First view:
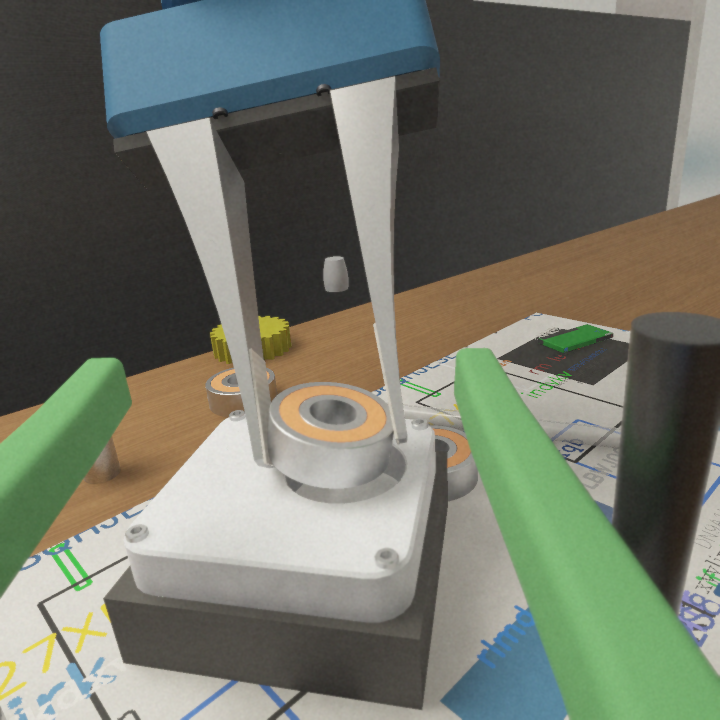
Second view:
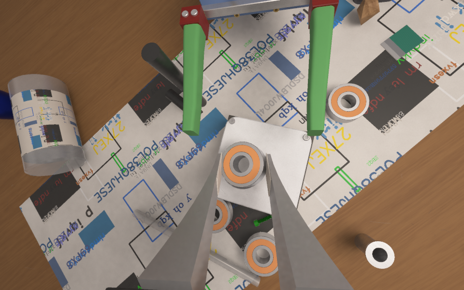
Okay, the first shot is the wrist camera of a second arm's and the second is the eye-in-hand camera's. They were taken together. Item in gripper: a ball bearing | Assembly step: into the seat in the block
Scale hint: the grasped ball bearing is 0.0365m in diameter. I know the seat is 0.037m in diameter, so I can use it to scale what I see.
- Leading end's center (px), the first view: [328, 449]
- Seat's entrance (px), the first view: [345, 465]
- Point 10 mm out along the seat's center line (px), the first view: [342, 436]
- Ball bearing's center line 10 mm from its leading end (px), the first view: [332, 420]
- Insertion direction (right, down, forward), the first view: [0.07, 0.92, 0.38]
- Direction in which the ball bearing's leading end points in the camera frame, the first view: [-0.12, 0.89, 0.43]
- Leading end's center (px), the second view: [246, 165]
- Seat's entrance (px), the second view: [242, 167]
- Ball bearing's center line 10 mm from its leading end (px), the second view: [242, 164]
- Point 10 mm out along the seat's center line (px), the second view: [240, 167]
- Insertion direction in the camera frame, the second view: [0.19, 0.12, 0.98]
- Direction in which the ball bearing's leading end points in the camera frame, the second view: [0.37, 0.17, 0.91]
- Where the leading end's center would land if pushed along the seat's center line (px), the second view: [247, 165]
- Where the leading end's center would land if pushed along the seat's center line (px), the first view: [330, 470]

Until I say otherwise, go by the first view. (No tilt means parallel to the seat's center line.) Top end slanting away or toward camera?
toward

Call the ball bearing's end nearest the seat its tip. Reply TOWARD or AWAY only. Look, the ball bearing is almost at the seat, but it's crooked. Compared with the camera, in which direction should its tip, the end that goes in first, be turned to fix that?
TOWARD

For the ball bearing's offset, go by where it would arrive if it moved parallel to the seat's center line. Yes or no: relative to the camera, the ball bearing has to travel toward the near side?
No

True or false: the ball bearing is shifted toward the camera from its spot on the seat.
True

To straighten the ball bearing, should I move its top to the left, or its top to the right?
Top to the left

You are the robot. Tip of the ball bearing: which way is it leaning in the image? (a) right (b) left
b

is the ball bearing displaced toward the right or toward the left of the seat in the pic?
toward the left
